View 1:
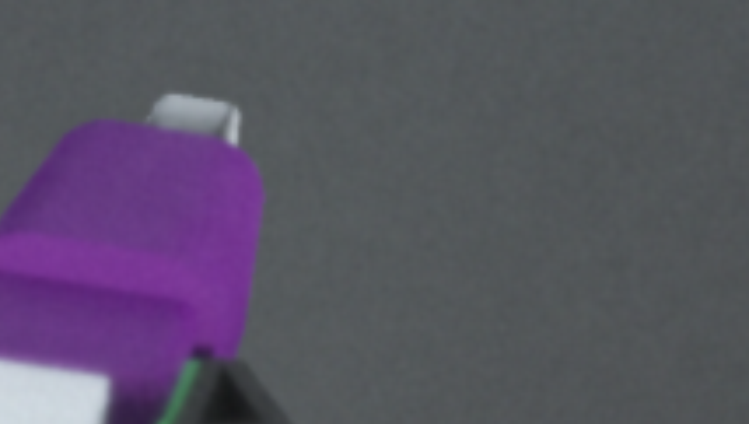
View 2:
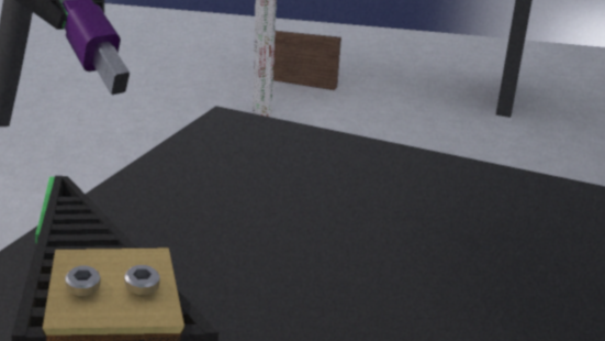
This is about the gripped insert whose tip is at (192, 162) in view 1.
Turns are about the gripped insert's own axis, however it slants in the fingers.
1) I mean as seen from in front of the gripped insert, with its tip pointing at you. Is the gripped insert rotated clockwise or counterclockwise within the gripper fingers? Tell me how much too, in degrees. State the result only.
11° counterclockwise
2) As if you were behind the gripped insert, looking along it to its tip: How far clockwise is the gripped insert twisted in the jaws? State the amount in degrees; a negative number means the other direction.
11
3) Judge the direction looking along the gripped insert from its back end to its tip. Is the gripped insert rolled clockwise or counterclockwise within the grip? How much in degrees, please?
11° clockwise
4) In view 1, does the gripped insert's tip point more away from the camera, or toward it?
away
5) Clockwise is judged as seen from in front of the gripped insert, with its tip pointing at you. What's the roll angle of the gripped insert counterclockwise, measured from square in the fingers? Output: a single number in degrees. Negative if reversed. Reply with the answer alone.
11
